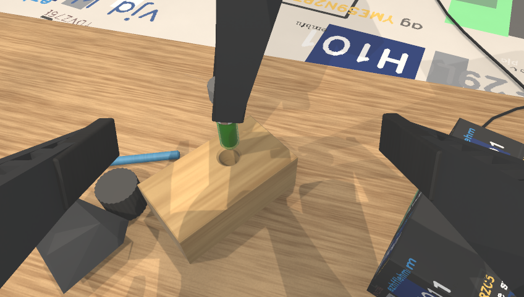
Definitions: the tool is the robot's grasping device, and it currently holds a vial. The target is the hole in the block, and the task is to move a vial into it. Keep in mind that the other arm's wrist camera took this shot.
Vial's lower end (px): (229, 142)
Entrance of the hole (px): (228, 156)
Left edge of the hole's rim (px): (218, 157)
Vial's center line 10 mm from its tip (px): (228, 130)
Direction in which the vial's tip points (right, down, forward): [0.02, 0.61, 0.79]
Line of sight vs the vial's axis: 39 degrees
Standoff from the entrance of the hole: 6.3 mm
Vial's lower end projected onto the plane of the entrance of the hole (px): (230, 149)
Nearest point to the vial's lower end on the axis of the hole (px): (227, 148)

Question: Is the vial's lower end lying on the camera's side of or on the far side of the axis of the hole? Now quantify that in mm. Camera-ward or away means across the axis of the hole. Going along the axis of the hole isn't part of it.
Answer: 4.1 mm to the far side

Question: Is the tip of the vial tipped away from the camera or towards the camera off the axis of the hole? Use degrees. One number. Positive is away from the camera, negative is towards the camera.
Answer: 0
